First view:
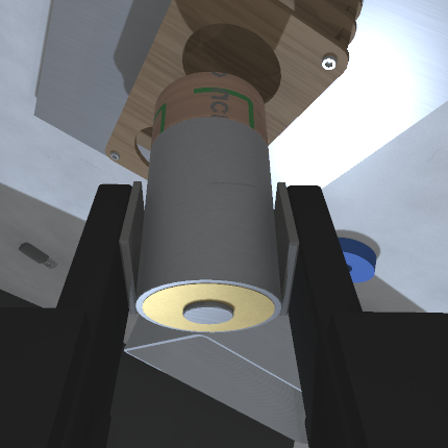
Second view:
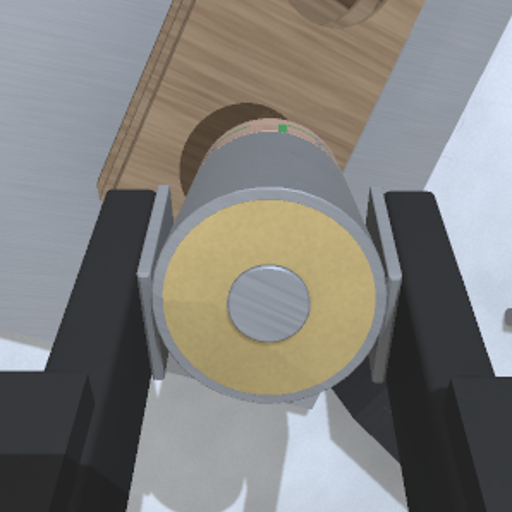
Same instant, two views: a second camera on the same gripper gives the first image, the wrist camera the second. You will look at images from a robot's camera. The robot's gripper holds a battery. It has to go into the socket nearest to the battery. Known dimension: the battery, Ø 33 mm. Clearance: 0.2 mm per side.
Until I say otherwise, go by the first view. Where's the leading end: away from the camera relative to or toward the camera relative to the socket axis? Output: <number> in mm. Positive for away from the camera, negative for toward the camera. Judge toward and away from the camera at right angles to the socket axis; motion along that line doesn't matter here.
0
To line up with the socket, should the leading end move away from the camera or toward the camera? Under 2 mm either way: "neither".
neither
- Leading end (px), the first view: (209, 114)
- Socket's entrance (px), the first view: (230, 70)
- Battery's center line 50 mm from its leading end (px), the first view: (208, 266)
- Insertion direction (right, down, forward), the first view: [0.33, -0.78, 0.54]
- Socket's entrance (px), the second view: (243, 168)
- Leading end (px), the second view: (269, 190)
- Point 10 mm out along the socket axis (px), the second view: (255, 178)
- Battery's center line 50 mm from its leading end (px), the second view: (268, 272)
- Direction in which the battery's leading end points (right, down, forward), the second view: [0.02, -0.29, 0.96]
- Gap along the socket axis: 21 mm
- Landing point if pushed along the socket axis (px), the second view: (243, 168)
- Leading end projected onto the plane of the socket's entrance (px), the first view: (230, 70)
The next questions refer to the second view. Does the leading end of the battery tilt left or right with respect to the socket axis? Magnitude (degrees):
Right, 18°
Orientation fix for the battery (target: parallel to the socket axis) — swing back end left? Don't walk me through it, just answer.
No
